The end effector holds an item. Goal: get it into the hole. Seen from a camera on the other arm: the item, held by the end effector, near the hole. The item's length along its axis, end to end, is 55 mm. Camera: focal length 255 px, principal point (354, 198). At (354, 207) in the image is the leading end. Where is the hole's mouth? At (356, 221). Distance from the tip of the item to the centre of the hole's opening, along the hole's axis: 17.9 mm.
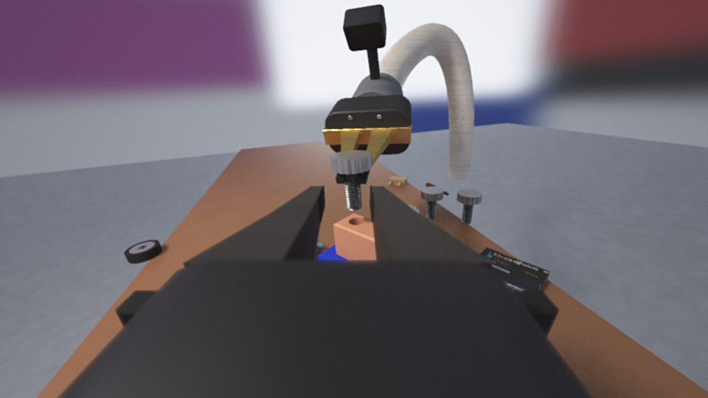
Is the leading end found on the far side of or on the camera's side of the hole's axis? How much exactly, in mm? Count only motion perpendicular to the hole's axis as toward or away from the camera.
Unclear from this view: probably between 8 mm to the camera's side and 2 mm to the far side. I'd look again from closer, or from another side.

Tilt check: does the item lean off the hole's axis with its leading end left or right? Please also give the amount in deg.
0°

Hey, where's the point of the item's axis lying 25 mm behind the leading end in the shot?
(352, 184)

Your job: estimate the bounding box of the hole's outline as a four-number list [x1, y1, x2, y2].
[348, 217, 364, 225]

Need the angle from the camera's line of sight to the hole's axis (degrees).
62

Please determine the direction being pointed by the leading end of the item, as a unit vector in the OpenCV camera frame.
[0.06, 0.92, 0.39]

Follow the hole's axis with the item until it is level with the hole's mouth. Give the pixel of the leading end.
(355, 223)

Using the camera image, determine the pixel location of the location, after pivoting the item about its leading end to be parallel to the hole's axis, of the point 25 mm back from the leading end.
(352, 184)
